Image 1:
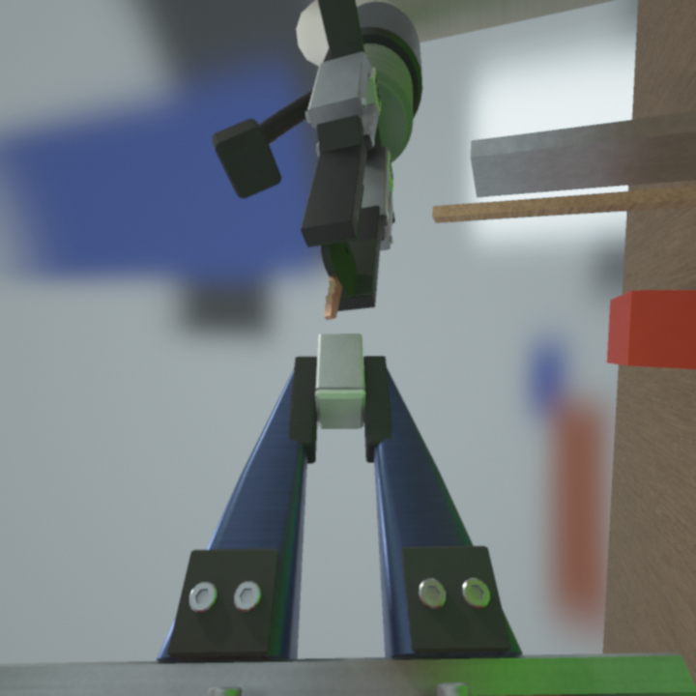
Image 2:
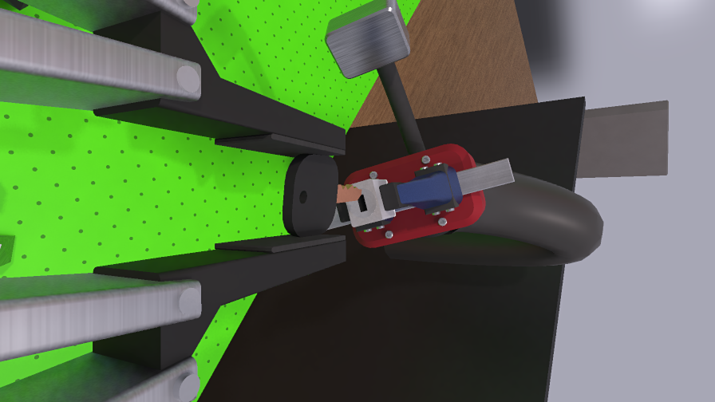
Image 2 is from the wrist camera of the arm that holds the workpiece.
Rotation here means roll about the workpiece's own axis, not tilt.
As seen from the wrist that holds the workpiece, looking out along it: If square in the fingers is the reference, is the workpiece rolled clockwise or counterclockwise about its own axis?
Clockwise

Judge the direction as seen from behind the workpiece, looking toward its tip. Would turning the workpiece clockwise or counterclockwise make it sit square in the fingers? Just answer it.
Counterclockwise

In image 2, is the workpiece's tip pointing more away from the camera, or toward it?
Away

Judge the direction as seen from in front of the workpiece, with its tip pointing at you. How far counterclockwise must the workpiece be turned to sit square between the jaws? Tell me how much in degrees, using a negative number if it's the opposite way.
-8

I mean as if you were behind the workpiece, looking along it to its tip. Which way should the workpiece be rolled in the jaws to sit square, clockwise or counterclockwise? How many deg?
8° counterclockwise
